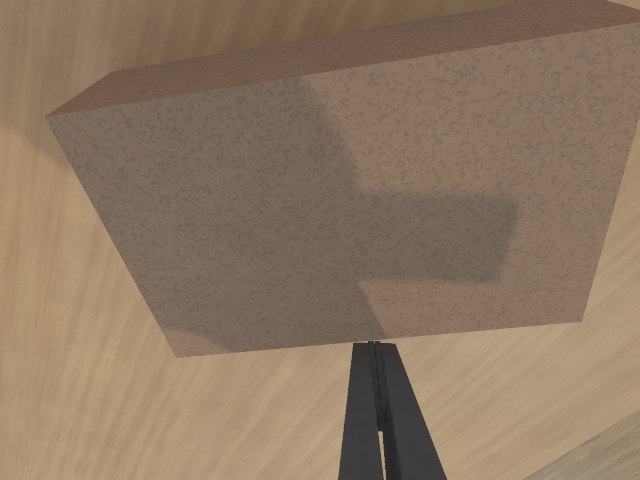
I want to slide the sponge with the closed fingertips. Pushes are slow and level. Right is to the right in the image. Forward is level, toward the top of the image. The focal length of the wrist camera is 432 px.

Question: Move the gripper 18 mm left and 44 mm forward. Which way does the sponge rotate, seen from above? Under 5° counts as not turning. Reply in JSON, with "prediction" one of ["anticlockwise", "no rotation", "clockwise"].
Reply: {"prediction": "clockwise"}
